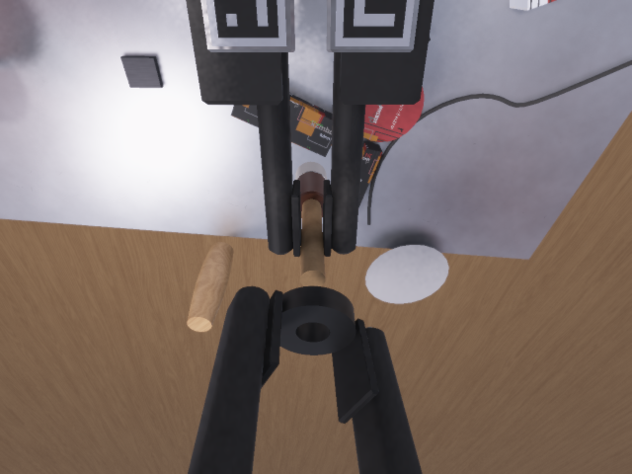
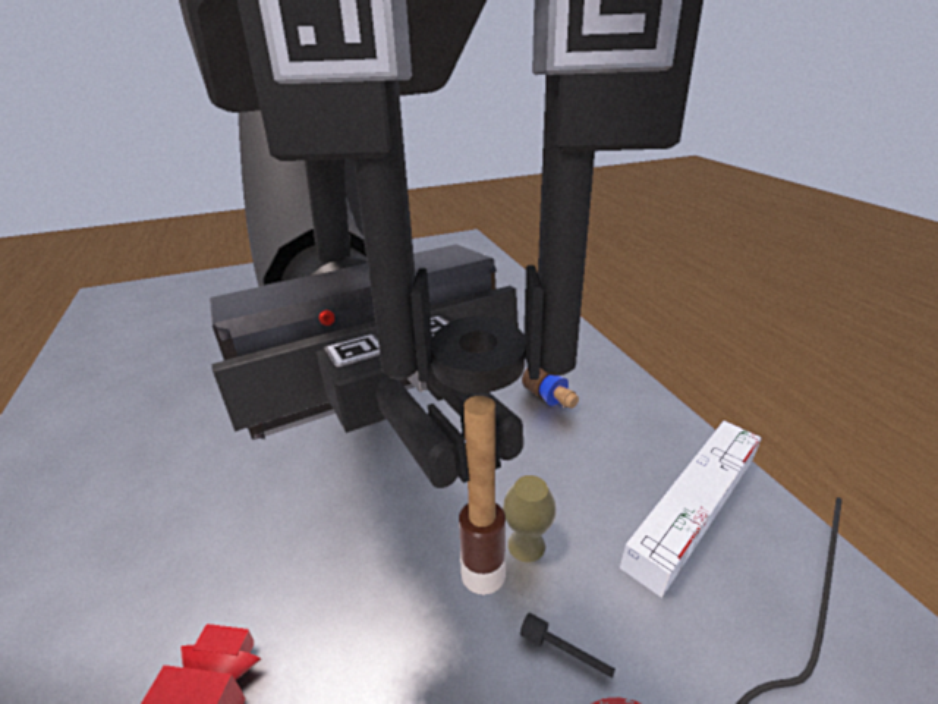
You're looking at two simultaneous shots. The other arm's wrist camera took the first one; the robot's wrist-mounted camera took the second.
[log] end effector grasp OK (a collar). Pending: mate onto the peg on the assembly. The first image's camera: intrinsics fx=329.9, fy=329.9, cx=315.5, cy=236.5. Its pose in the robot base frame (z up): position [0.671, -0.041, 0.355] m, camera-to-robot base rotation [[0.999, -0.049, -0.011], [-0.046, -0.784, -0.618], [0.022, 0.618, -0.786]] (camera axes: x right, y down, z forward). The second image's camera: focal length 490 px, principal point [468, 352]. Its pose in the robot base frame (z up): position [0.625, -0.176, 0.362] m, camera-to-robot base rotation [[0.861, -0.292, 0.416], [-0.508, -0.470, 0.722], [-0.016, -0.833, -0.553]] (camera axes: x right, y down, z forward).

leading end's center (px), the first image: [313, 312]
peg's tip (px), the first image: [312, 279]
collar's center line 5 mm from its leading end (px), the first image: [312, 330]
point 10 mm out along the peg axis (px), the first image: [313, 308]
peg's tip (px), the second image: [479, 405]
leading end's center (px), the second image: [478, 363]
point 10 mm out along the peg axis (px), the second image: [478, 368]
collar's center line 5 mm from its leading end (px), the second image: [478, 344]
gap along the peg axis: 11 mm
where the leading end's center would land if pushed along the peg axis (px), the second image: [479, 405]
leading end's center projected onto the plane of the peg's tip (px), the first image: [312, 279]
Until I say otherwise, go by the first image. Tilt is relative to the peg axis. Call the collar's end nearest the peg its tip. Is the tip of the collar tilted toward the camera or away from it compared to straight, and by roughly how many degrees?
Toward the camera, 4°
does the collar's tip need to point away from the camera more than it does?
yes
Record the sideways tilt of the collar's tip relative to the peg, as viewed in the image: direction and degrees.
Right, 2°
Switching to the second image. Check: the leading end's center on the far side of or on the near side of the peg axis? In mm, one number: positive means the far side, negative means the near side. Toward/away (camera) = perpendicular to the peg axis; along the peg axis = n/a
0
